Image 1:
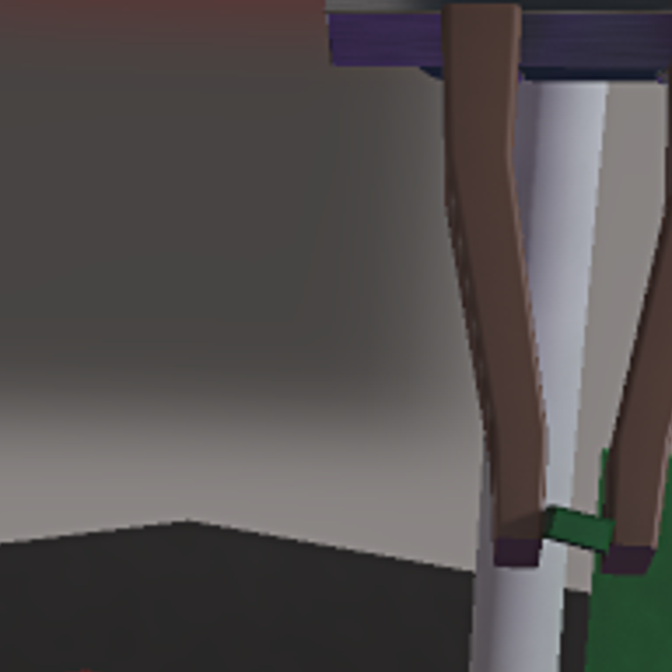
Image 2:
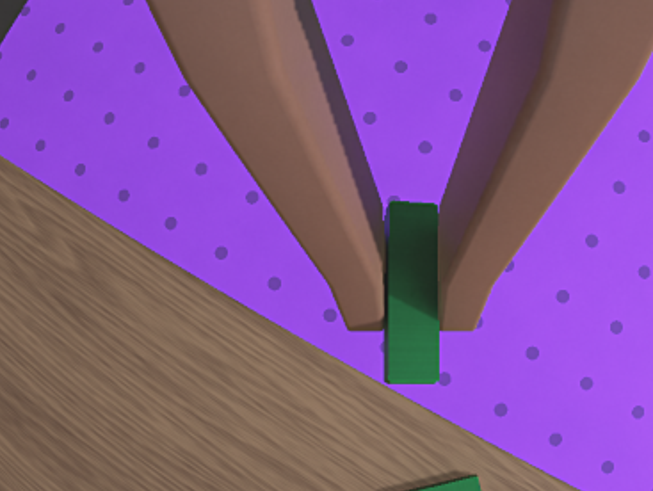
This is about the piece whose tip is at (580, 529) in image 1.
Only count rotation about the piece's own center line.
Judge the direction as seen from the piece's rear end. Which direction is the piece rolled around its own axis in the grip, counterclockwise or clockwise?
Counterclockwise
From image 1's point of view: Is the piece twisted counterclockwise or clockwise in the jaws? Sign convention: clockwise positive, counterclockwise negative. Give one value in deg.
+12
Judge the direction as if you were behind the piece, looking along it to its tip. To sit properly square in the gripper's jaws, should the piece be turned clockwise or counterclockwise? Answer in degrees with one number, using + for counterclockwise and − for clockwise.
-12
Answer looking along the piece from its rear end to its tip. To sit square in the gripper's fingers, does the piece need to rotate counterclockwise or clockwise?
Clockwise
